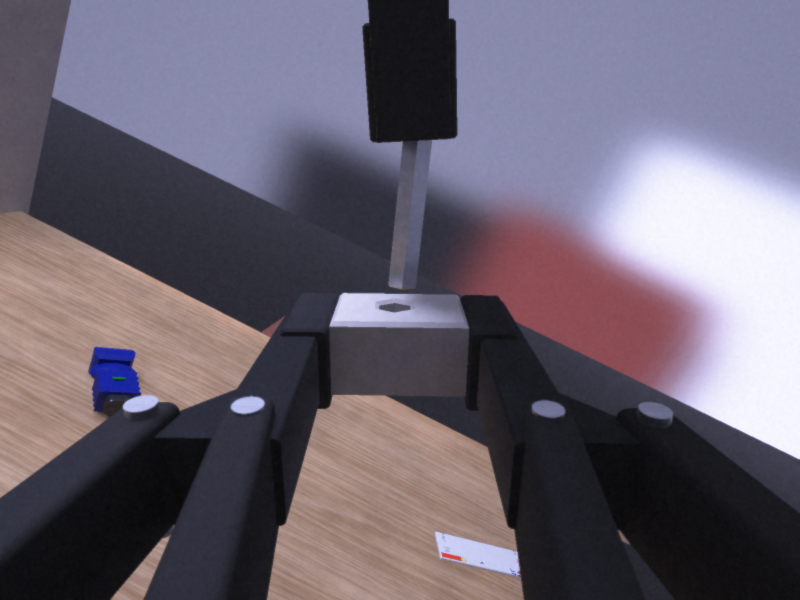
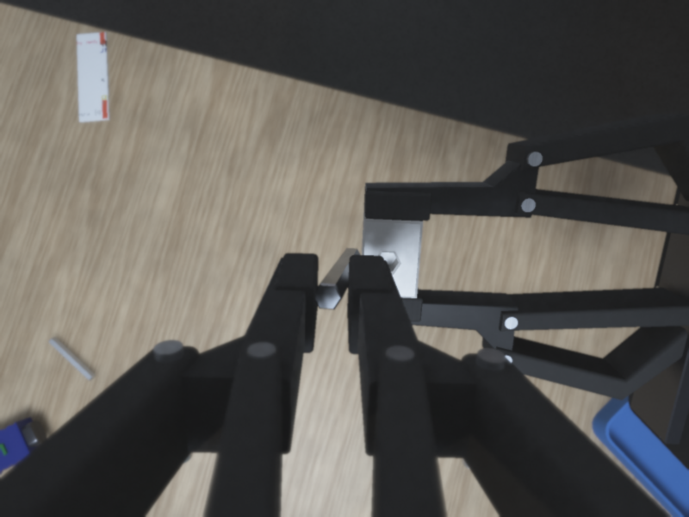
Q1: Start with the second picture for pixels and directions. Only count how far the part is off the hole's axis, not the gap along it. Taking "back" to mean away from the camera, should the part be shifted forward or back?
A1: back

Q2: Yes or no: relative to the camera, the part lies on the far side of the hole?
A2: No

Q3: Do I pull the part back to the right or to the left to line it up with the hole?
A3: right

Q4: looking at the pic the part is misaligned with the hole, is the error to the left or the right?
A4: to the left

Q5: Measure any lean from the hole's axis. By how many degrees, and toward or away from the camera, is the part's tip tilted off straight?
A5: 5 degrees, away from the camera.

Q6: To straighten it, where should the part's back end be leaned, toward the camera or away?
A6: It should be leaned away from the camera.

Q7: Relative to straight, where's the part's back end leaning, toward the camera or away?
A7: It's leaning toward the camera.

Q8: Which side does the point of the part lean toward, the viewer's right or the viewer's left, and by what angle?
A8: The viewer's right, 5°

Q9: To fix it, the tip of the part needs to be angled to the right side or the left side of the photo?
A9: It needs to be angled to the left side.

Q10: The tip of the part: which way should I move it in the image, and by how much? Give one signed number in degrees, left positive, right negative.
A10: 5°
